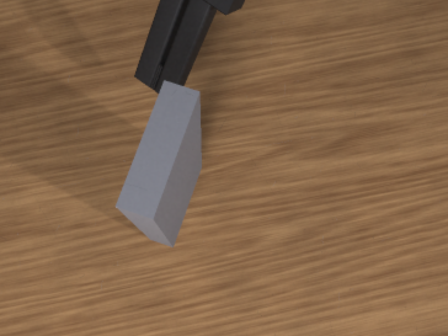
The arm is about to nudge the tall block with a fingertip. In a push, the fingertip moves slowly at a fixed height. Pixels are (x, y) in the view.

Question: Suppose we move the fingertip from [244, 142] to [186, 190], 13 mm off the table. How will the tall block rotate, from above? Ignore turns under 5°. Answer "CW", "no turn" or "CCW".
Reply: CCW
